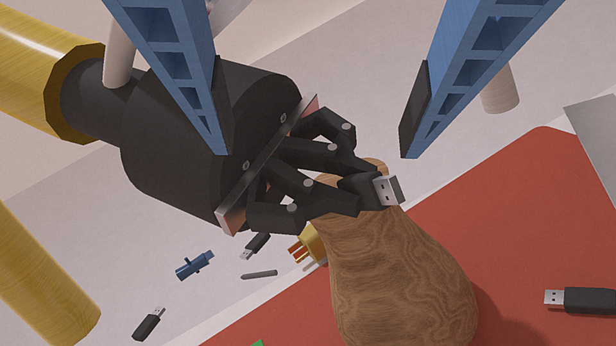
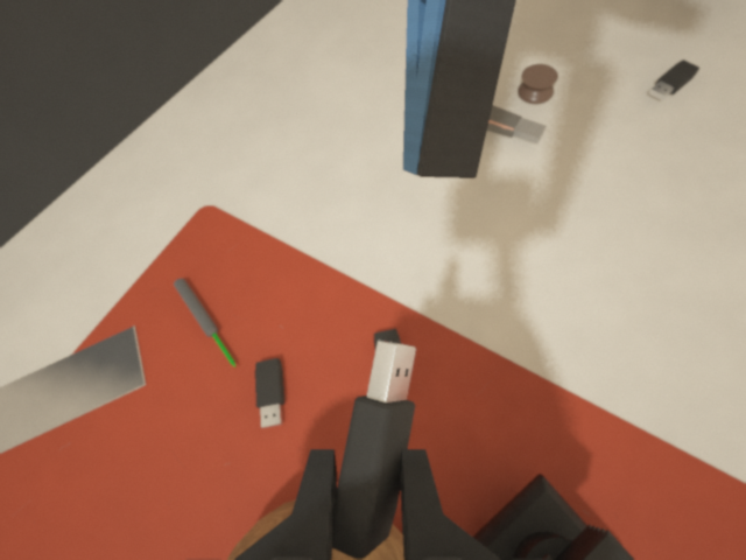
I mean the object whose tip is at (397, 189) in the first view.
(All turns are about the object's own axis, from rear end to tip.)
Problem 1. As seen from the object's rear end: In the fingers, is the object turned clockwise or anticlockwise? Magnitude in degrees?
25.2° anticlockwise
